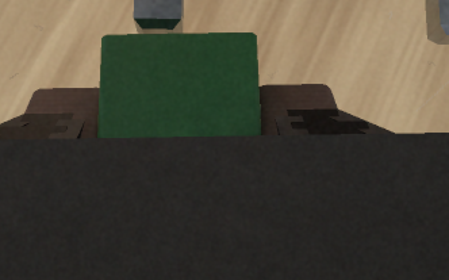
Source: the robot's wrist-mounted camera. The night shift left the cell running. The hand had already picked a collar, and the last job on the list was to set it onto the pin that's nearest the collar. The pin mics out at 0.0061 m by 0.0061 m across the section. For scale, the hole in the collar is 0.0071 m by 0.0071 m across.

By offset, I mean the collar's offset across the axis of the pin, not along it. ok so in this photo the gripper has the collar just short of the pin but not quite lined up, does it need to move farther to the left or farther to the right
farther to the left
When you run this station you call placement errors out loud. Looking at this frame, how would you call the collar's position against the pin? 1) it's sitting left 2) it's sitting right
2
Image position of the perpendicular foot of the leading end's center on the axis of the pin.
[157, 61]
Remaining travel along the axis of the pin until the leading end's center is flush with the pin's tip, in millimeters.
3.7 mm
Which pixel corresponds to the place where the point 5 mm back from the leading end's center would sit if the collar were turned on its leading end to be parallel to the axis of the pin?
[180, 100]
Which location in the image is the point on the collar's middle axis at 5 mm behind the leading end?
[181, 99]
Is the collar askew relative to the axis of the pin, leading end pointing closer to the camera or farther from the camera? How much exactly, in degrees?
7° farther
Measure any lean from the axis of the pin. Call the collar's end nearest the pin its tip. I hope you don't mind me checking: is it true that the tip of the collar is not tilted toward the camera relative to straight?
Yes
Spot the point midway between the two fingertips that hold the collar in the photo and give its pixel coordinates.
[182, 121]
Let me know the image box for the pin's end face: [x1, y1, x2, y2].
[141, 28, 174, 38]
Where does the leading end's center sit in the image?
[181, 62]
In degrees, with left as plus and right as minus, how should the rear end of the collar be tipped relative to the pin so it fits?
+2°
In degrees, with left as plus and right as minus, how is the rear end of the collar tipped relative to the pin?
-2°
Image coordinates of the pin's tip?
[158, 33]
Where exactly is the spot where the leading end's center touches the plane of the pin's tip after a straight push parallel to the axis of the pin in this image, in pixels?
[182, 35]
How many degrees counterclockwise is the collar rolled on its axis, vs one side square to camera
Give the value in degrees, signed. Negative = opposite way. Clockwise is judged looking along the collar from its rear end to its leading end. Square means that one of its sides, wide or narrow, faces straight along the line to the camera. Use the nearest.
2
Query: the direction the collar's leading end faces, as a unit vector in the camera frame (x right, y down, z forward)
[-0.01, -0.92, 0.39]
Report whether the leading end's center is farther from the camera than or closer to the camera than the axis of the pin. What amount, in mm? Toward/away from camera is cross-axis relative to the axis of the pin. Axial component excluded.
0.1 mm farther
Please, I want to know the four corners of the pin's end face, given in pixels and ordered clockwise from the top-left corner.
[141, 28], [173, 29], [174, 38], [144, 38]
